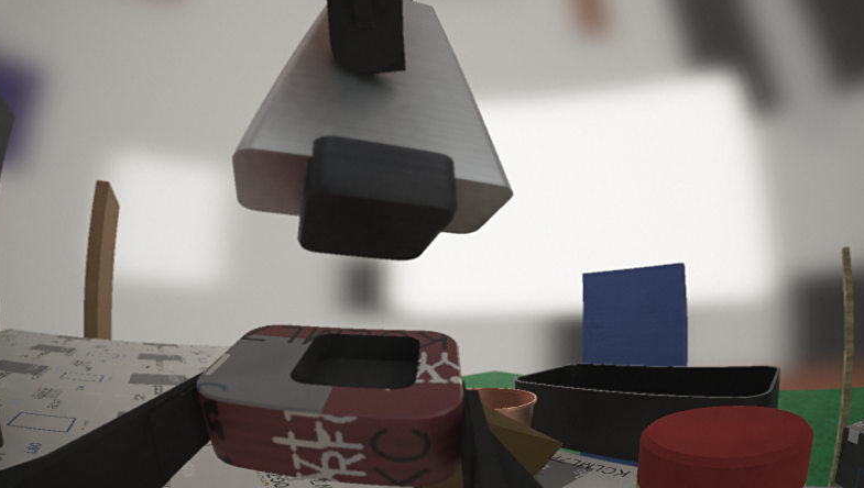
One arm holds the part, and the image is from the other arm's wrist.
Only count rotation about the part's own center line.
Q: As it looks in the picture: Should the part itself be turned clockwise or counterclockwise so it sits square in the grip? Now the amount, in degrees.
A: counterclockwise, 22°
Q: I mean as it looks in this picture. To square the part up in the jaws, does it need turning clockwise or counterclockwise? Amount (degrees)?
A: counterclockwise, 22°
